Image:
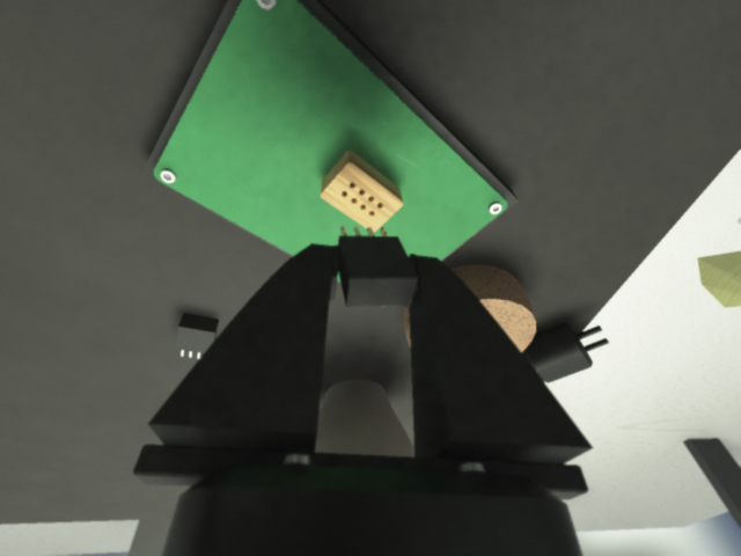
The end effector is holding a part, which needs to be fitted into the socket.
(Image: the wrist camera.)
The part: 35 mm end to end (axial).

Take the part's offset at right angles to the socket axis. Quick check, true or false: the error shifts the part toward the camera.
False

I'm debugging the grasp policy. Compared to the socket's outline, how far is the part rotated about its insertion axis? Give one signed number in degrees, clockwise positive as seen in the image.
-33°

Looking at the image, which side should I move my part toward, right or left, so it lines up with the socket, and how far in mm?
Right, 1 mm

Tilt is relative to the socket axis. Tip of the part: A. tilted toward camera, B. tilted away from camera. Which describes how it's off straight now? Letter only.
B

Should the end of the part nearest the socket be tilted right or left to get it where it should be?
right
